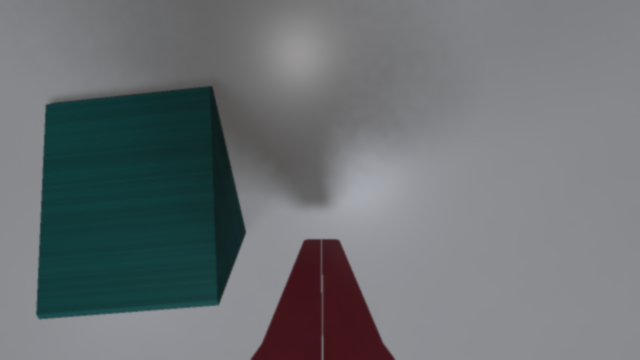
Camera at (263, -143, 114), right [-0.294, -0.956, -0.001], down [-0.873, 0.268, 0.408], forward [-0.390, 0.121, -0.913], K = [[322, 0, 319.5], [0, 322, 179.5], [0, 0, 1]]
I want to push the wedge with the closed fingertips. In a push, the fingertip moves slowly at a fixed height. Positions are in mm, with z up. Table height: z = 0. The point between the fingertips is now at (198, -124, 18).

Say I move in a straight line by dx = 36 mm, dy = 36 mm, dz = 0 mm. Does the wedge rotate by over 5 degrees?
Yes.

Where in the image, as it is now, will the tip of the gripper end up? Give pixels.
(185, 183)

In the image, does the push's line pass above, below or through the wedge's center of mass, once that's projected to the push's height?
Above it

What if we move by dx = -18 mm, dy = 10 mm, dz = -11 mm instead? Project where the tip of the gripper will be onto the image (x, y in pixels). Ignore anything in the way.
(312, 268)
